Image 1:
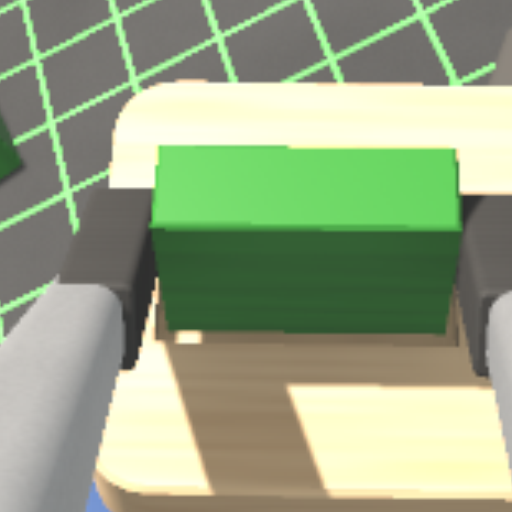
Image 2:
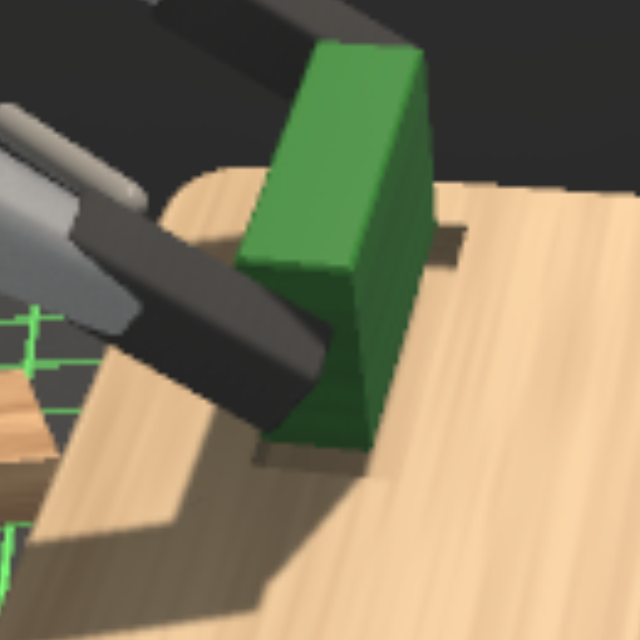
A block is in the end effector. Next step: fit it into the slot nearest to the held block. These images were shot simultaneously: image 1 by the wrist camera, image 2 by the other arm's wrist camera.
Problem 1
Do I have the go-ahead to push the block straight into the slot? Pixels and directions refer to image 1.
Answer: Yes. It's lined up and straight, so guide it straight in.
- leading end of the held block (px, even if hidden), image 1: [307, 294]
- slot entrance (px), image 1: [307, 291]
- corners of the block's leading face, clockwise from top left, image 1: [177, 258], [438, 260], [441, 332], [172, 330]
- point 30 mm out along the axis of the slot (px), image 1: [309, 164]
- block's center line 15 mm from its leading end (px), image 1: [307, 235]
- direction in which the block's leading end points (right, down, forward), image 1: [0.00, 0.56, 0.83]
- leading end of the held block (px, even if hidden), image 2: [353, 331]
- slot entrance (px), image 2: [364, 340]
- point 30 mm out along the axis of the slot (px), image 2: [341, 129]
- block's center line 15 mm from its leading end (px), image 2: [341, 228]
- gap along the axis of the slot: 1.2 mm
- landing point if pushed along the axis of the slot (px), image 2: [354, 339]
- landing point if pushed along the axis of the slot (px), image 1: [307, 299]
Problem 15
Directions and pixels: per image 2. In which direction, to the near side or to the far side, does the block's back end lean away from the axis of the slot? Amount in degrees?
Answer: 0°
